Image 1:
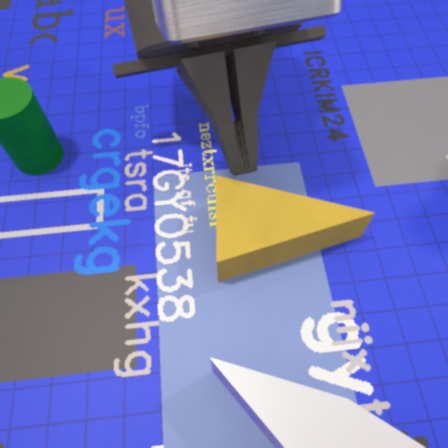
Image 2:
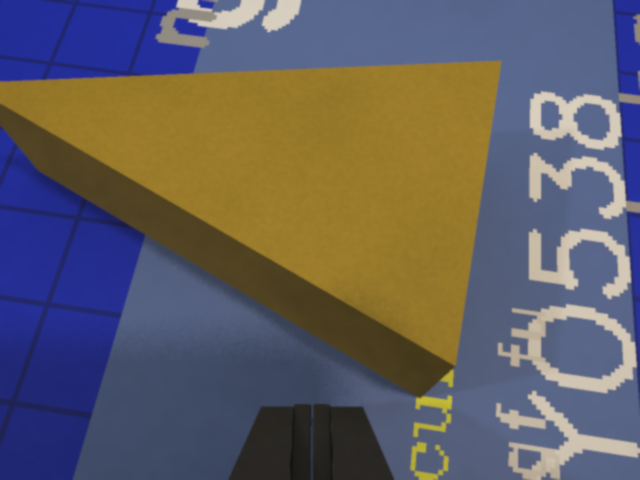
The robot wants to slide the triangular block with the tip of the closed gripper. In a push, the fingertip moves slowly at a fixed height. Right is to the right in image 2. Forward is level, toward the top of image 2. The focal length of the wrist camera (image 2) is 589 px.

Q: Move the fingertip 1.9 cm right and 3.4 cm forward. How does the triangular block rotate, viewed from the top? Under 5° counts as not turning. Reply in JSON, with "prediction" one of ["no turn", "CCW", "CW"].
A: {"prediction": "CCW"}
